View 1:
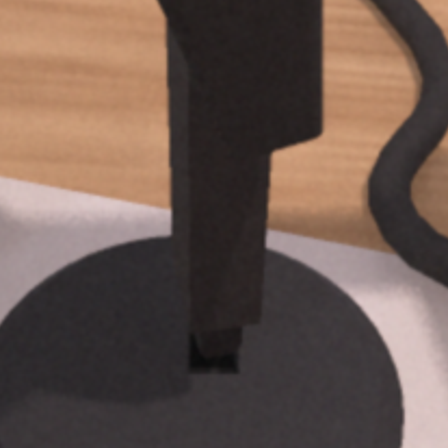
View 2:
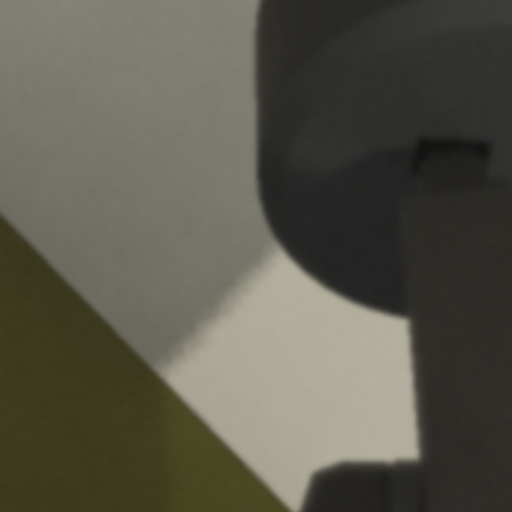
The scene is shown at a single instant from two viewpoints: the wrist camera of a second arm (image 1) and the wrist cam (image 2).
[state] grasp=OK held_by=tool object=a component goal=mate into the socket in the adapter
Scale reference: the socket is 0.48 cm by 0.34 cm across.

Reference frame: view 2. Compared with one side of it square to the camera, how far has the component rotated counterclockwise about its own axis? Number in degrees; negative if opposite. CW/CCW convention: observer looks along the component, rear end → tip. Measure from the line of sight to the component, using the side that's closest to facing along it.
-5
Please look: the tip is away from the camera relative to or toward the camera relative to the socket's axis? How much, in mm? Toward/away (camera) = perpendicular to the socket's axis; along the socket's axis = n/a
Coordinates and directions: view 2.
toward, 0.1 mm
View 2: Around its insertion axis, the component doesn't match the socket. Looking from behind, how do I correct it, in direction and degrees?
Clockwise by 10°
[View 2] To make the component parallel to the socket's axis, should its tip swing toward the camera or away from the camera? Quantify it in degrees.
0°
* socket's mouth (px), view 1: (213, 344)
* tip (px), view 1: (214, 341)
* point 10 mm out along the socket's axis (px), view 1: (214, 244)
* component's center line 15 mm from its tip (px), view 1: (216, 186)
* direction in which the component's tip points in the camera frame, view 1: [0.00, 0.83, 0.56]
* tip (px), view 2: (449, 160)
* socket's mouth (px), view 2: (451, 160)
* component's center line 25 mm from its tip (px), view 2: (493, 477)
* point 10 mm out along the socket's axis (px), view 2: (466, 272)
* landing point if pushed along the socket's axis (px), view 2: (449, 159)
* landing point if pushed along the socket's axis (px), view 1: (214, 343)
